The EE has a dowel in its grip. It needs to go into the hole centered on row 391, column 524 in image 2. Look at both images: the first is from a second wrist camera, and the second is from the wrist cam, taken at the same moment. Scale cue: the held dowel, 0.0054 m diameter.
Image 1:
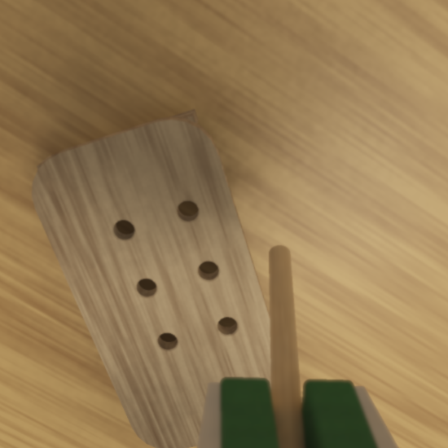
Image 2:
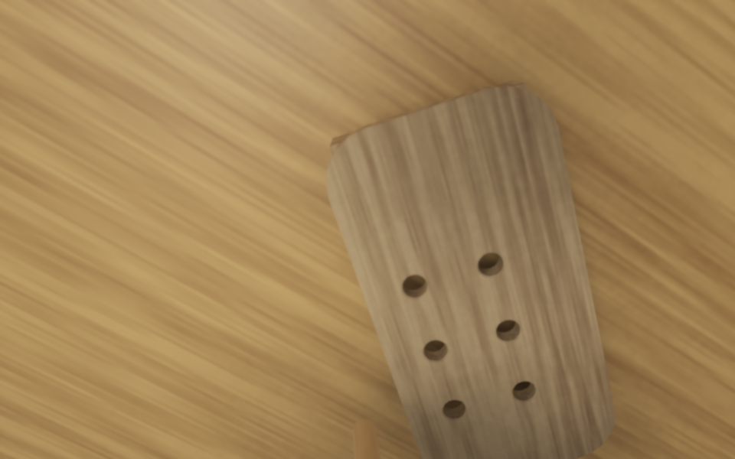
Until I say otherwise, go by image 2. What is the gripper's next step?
Swing the dowel's tail end 6° left and 12° away from the camera, pivoting on its tip. Move the dowel 40.0 mm right and 9.6 mm away from the camera. Then slide it straight in.
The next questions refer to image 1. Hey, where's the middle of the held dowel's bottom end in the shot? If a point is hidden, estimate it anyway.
(279, 253)
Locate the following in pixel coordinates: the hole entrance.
(123, 230)
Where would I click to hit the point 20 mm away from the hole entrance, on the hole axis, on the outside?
(110, 260)
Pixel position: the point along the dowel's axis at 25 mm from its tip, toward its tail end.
(282, 323)
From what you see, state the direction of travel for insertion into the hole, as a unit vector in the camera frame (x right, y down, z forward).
[0.05, -0.36, 0.93]
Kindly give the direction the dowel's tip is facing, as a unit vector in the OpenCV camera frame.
[0.11, -0.55, 0.83]
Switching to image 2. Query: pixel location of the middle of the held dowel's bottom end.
(364, 430)
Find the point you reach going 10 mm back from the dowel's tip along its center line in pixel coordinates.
(366, 453)
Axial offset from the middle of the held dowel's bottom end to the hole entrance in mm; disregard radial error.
14.5 mm
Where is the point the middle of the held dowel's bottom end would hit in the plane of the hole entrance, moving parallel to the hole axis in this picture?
(364, 391)
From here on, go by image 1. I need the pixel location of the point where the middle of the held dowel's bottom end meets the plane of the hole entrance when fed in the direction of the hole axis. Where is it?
(274, 232)
